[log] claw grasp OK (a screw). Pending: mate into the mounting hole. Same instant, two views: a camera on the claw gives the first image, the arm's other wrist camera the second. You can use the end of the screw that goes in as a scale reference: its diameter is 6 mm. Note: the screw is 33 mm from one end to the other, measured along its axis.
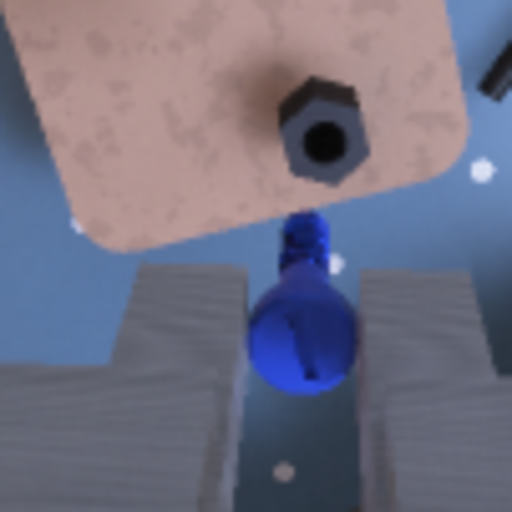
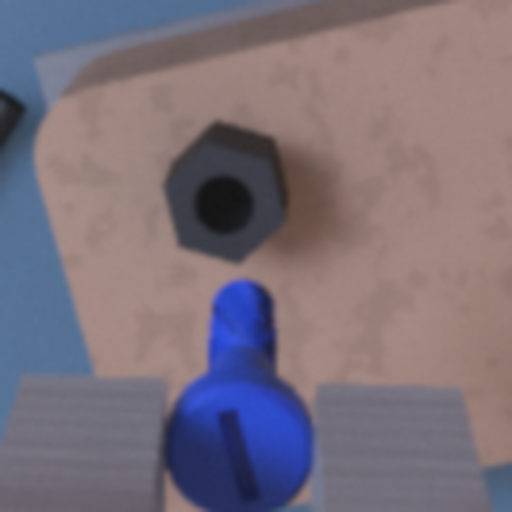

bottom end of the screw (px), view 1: [305, 232]
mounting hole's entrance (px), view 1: [325, 143]
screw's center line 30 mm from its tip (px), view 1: [302, 334]
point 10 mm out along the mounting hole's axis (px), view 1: [329, 166]
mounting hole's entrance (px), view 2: [224, 205]
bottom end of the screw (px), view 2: [243, 308]
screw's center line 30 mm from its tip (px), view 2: [239, 441]
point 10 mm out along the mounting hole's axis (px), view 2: [217, 230]
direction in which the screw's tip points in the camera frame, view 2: [0.02, -0.43, 0.90]
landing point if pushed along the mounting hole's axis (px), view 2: [262, 208]
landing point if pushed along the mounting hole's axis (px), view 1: [296, 141]
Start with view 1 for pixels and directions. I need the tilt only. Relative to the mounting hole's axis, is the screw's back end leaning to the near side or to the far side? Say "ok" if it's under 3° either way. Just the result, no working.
ok
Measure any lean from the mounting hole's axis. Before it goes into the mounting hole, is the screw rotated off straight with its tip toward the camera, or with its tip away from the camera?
It's rotated with its tip away from the camera.
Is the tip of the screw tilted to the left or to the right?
The tip is tilted to the right.
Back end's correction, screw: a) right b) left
a
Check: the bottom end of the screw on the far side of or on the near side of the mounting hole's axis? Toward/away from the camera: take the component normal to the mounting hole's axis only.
near side
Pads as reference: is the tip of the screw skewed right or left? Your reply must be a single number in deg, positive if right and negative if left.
0
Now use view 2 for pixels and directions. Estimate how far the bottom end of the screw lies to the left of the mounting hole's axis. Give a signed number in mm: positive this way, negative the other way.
-4
